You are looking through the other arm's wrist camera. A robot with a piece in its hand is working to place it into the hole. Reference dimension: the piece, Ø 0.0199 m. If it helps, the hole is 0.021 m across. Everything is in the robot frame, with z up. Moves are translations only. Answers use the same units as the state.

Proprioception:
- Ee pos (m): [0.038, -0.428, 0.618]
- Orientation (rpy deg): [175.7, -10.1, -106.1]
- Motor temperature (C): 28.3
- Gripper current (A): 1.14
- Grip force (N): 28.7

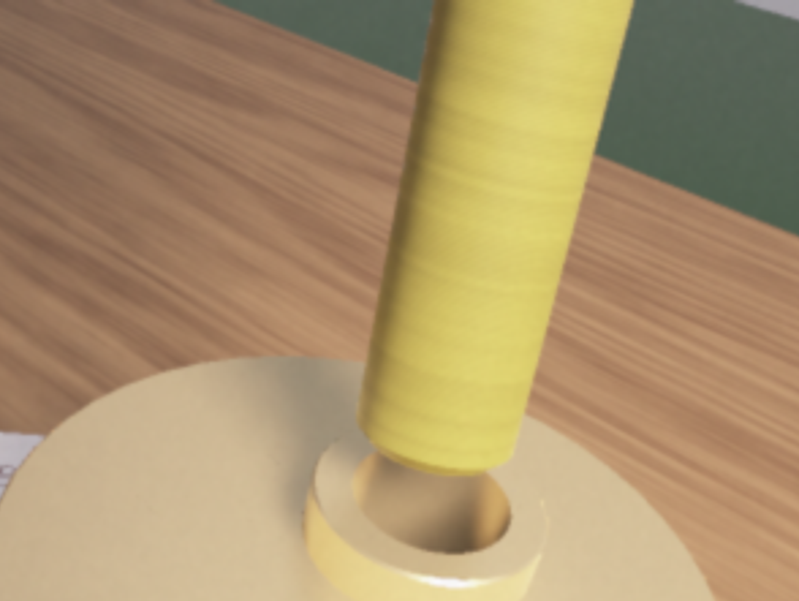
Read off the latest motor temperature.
28.3 C

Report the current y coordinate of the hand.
-0.428
